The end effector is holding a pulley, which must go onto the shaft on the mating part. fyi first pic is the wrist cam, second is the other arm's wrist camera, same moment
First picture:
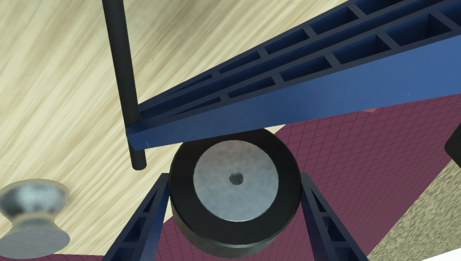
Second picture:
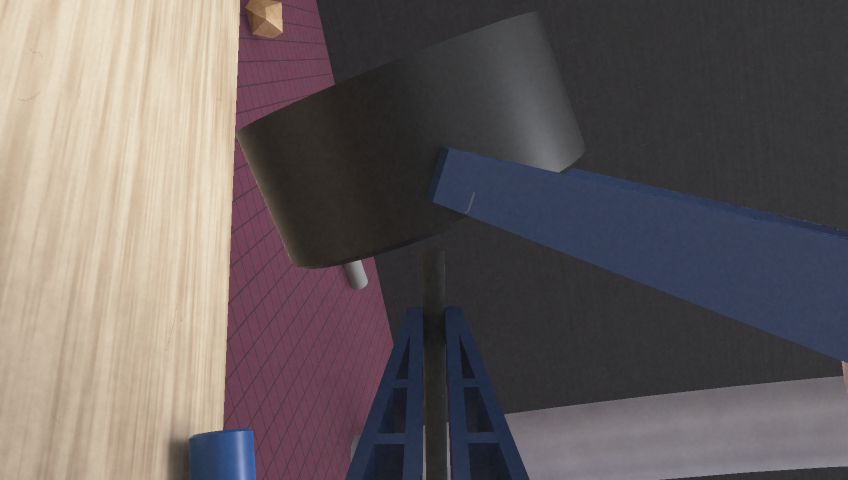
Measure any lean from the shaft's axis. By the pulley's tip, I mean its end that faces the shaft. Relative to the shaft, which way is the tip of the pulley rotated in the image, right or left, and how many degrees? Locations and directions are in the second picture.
Right, 20 degrees
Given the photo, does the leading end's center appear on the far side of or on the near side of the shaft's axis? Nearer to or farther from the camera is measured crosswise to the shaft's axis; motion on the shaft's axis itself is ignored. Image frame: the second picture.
near side
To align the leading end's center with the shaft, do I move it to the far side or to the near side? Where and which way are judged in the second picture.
far side
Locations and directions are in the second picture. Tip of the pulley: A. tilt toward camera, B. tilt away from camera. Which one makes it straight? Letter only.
A
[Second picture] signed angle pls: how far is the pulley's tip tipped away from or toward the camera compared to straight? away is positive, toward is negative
+2°
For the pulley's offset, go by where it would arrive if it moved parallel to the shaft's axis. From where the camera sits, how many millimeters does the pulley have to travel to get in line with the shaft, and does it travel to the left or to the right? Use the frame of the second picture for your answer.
0.9 mm, to the left
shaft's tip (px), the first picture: (139, 165)
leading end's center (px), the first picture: (236, 178)
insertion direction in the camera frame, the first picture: [0.05, -0.74, -0.67]
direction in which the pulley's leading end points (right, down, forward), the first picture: [0.10, -0.46, -0.88]
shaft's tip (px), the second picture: (433, 250)
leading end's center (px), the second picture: (437, 206)
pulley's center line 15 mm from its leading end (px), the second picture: (402, 115)
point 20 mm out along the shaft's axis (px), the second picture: (431, 151)
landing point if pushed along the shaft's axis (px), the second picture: (439, 286)
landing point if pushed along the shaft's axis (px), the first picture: (238, 153)
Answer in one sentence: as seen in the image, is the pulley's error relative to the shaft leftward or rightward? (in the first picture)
Its error is rightward.
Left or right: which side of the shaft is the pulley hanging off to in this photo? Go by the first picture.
right
